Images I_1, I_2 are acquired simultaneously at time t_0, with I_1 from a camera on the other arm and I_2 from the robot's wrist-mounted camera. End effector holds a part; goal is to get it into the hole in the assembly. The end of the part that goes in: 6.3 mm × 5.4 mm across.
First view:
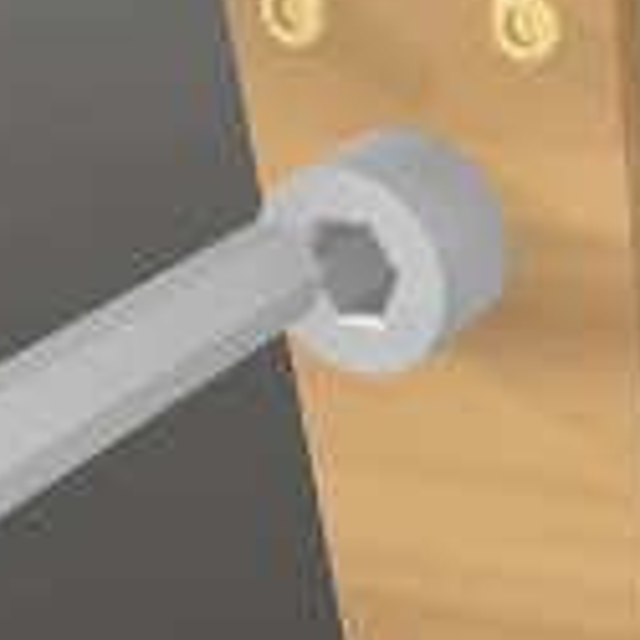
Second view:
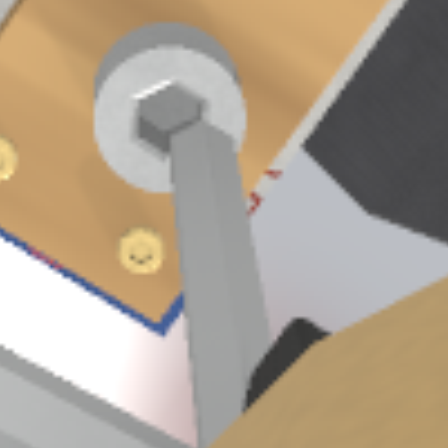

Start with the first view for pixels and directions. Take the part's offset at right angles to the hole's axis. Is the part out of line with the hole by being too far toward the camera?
No

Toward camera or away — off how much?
3 mm away from the camera.

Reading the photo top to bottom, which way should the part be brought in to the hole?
Toward the bottom

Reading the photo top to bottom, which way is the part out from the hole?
Toward the top
